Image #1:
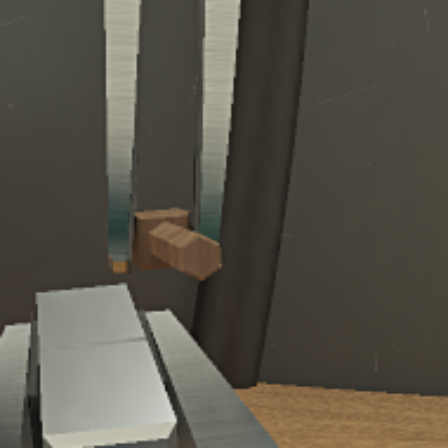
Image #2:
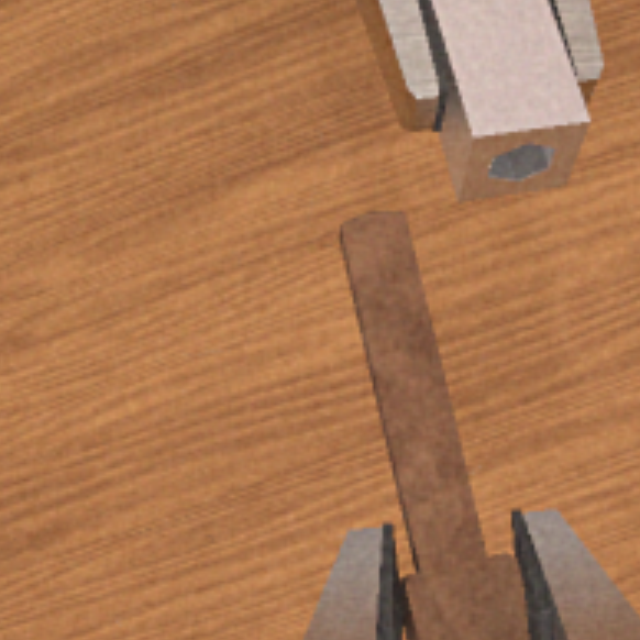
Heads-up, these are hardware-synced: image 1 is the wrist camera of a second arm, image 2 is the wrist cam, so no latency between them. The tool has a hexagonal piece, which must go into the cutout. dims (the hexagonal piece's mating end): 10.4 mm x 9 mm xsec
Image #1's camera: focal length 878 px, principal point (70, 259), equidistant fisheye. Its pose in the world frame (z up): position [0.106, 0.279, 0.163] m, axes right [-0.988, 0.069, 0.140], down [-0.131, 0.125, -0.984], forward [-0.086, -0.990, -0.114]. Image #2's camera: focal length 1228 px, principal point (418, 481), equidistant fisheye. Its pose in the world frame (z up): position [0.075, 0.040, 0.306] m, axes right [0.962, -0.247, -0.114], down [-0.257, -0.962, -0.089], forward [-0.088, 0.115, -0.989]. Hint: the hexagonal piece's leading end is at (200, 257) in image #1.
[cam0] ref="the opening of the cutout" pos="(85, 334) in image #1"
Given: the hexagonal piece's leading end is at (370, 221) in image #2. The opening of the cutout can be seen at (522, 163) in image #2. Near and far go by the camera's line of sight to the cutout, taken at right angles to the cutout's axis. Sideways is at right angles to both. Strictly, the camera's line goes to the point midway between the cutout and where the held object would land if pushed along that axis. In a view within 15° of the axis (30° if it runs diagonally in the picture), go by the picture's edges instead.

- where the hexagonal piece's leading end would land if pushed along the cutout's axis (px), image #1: (211, 272)
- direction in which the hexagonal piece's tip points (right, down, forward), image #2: [-0.23, -0.97, 0.09]

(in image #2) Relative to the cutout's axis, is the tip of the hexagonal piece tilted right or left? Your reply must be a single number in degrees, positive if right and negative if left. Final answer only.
1.4

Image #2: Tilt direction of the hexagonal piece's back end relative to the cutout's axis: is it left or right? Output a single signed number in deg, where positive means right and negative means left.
-1.4
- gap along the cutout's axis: 11.2 mm
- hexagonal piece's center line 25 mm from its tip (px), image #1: (180, 247)
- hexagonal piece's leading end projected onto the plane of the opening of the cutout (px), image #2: (353, 153)

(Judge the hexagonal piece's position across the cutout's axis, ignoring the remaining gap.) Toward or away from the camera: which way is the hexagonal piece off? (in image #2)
Toward the camera

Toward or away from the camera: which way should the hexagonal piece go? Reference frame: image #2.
Away from the camera

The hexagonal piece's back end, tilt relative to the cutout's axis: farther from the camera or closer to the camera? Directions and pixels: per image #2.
farther

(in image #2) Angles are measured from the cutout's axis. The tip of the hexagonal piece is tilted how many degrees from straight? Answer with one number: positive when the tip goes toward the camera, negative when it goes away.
+9.7°

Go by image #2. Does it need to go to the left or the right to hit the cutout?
right

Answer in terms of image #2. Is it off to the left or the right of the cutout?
left
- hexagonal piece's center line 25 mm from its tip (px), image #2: (411, 396)
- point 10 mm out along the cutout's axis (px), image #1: (82, 318)

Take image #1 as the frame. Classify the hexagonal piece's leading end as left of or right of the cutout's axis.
right
